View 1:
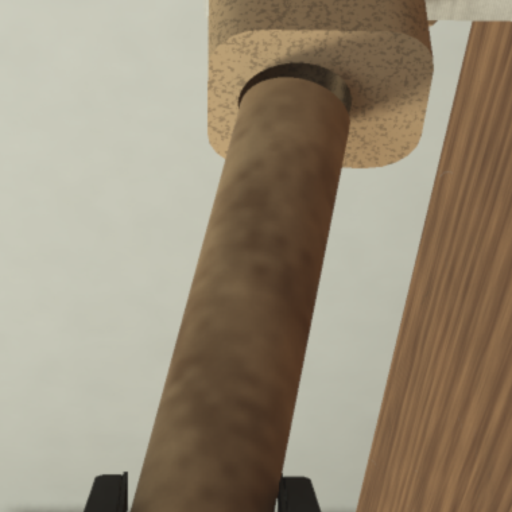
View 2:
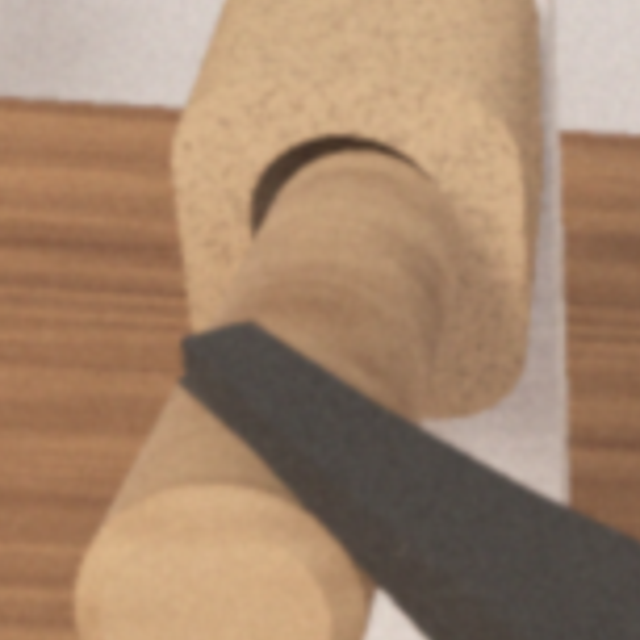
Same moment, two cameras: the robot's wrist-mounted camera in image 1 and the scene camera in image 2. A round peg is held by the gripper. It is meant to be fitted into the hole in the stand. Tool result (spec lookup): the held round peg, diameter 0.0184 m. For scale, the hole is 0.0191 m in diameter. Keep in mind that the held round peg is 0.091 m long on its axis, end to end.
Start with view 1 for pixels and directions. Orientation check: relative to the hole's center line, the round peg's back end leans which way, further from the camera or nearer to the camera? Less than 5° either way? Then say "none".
none
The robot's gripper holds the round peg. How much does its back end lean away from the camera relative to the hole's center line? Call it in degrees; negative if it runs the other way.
-1
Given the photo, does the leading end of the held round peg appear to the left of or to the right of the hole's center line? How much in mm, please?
0.2 mm right
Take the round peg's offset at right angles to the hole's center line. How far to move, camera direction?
2.0 mm away from the camera.
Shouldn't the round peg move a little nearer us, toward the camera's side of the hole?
No
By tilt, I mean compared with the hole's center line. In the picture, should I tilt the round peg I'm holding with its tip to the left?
Yes
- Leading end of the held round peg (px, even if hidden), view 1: x=296, y=109
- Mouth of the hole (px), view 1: x=294, y=103
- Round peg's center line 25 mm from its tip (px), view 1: x=269, y=224
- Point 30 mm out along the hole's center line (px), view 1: x=301, y=244
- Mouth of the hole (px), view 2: x=349, y=223
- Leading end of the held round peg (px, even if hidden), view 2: x=368, y=240
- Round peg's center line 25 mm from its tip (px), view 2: x=337, y=318
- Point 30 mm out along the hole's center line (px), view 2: x=315, y=378
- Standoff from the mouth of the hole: 3.3 mm
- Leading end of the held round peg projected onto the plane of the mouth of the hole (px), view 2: x=371, y=224
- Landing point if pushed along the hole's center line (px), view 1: x=295, y=95
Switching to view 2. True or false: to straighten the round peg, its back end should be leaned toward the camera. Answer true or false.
false
